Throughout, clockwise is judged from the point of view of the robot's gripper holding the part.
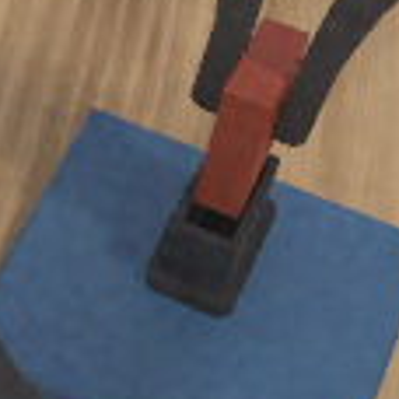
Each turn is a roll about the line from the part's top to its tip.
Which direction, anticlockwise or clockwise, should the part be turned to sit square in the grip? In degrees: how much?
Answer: anticlockwise, 0.1°
